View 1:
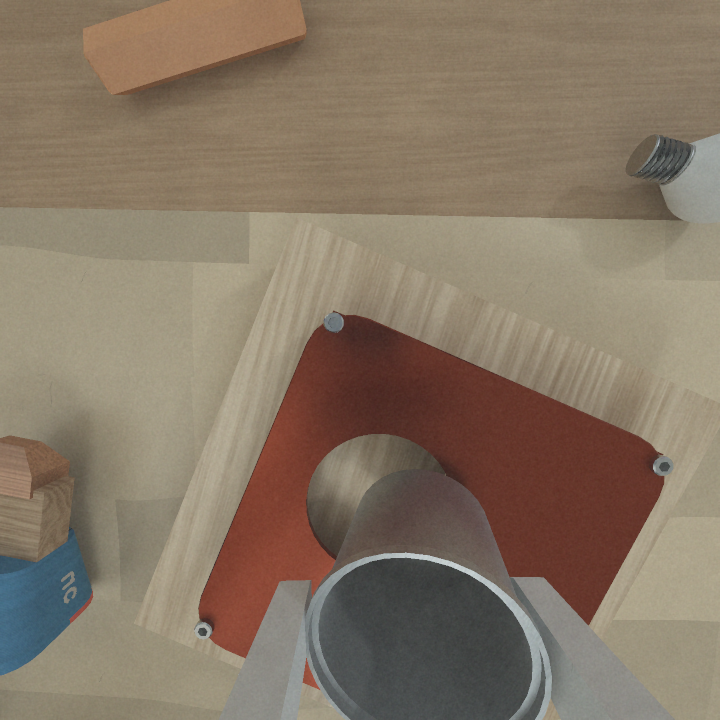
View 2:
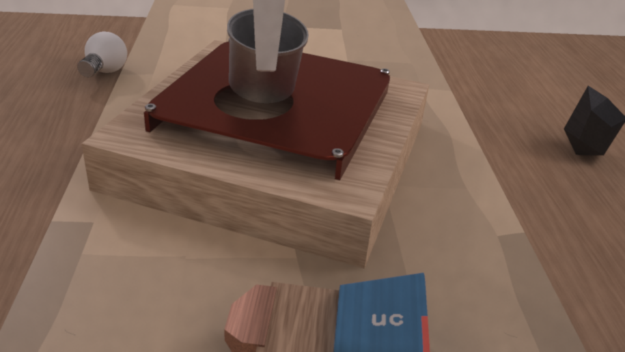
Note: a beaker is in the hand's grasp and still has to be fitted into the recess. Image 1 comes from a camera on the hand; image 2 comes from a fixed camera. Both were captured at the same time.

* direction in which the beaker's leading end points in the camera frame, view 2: [-0.15, 0.70, 0.69]

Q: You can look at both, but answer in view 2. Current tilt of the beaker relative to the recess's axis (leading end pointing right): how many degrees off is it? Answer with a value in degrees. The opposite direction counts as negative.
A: -4

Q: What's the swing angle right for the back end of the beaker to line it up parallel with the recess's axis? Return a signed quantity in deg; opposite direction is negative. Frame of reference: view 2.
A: -4
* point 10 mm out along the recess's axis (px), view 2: [254, 84]
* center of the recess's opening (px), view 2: [254, 99]
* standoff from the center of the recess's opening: 5.3 mm

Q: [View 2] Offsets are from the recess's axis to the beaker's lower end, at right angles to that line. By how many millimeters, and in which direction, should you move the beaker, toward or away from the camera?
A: 12.4 mm toward the camera

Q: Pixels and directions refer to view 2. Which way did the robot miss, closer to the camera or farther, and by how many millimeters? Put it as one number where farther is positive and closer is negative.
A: +12.4 mm
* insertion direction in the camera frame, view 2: [-0.07, 0.82, 0.57]

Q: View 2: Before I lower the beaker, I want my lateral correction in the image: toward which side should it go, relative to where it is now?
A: The left.

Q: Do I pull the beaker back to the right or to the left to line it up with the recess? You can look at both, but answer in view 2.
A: left
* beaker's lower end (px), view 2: [262, 82]
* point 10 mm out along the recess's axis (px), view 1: [380, 524]
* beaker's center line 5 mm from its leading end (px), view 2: [262, 75]
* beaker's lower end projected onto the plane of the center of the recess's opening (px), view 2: [261, 90]
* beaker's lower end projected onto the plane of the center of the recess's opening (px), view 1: [417, 520]

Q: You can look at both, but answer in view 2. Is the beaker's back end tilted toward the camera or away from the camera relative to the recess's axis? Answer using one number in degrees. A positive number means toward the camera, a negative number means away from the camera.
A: 10

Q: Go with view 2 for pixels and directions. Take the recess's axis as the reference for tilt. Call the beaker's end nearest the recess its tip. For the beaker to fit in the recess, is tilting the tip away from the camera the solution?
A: No
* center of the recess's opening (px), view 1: [379, 505]
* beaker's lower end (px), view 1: [420, 530]

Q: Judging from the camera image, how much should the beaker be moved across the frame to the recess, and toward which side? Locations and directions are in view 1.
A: 11.3 mm toward the left
